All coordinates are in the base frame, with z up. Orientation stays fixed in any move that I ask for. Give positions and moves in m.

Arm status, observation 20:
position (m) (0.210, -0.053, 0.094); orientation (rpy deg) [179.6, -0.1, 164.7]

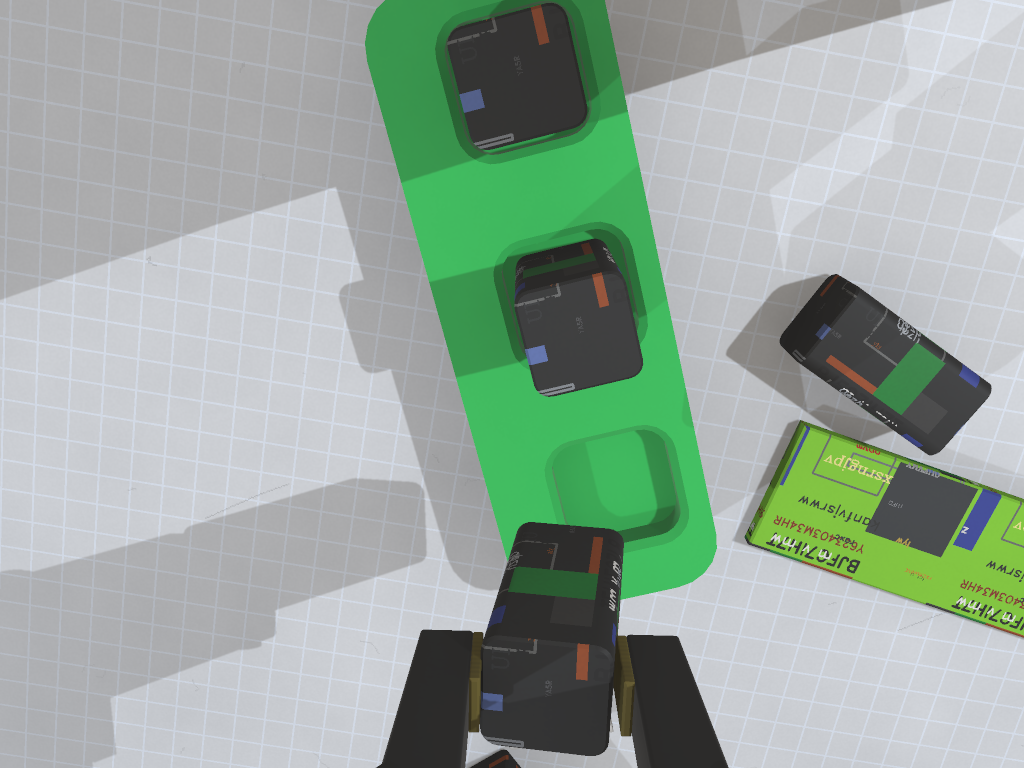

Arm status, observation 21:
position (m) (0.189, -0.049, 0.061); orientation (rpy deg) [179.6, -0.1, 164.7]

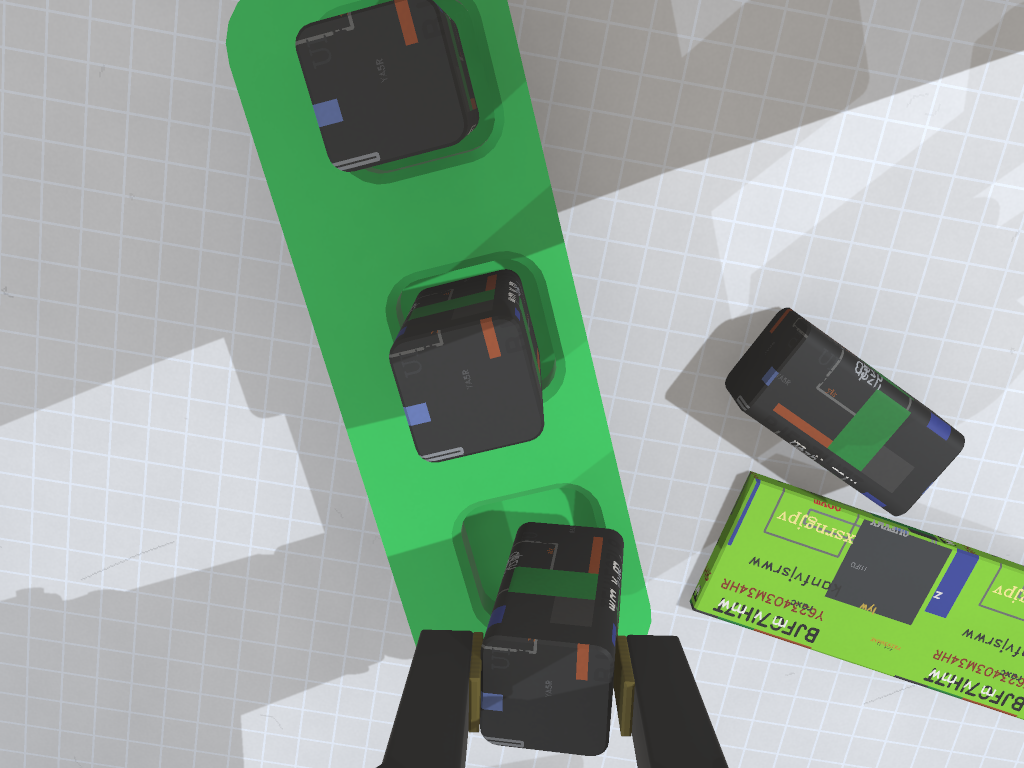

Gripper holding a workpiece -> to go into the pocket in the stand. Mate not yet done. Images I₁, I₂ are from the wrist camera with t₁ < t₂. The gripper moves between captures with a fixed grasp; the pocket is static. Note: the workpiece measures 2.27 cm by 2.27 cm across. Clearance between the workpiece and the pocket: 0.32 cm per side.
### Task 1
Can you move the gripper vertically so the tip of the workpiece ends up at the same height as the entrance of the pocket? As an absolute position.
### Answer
(0.189, -0.049, 0.057)
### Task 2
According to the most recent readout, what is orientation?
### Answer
[179.6, -0.1, 164.7]
